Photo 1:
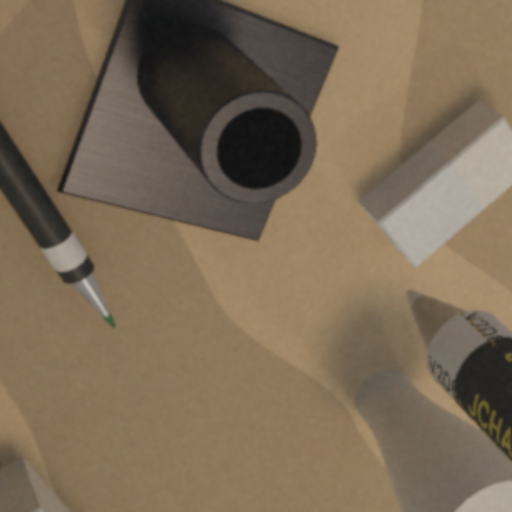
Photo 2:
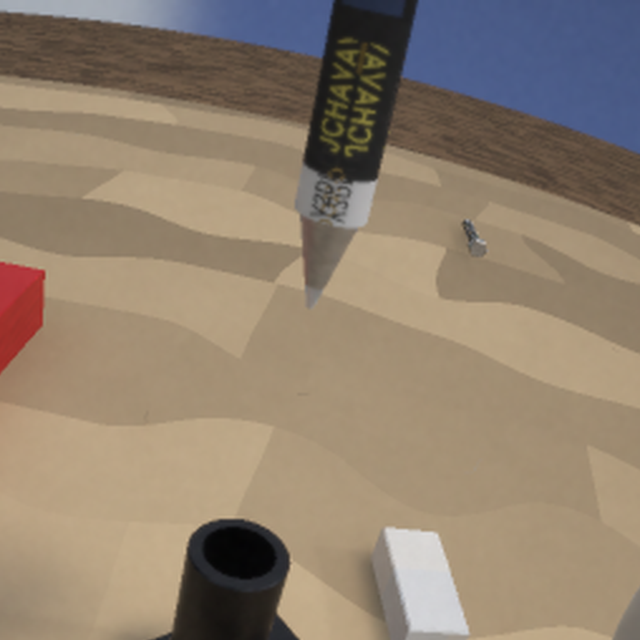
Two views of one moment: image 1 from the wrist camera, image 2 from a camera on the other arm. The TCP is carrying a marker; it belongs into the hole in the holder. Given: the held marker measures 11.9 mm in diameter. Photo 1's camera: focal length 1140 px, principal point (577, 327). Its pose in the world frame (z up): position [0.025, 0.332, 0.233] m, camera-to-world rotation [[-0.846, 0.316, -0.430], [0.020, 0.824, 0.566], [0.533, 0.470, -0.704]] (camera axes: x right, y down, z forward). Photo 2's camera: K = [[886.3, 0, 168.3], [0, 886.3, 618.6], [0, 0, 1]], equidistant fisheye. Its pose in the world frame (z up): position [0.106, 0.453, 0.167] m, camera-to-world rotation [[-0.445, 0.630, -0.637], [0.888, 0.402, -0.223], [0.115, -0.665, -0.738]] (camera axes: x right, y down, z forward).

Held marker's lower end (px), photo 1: (409, 293)
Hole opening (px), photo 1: (260, 149)
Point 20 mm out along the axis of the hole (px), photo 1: (300, 191)
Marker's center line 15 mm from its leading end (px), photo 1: (457, 340)
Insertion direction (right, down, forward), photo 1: [-0.53, -0.47, 0.70]
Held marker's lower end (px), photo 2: (310, 307)
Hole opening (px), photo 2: (239, 552)
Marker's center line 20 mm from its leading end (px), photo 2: (333, 199)
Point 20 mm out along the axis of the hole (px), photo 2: (257, 477)
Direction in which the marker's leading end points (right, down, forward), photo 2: [-0.11, 0.68, 0.73]
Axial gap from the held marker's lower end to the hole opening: 56.5 mm
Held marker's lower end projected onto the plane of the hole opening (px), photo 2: (251, 548)
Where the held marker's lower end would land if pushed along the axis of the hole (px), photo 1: (275, 153)

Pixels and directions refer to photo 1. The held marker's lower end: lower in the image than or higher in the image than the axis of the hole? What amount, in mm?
1.6 mm lower

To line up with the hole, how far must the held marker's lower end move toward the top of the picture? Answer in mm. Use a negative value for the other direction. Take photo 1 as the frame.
1.6

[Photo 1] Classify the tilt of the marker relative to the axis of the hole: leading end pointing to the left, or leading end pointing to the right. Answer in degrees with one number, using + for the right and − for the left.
-1

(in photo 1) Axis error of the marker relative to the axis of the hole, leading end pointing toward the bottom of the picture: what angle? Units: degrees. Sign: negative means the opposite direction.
1
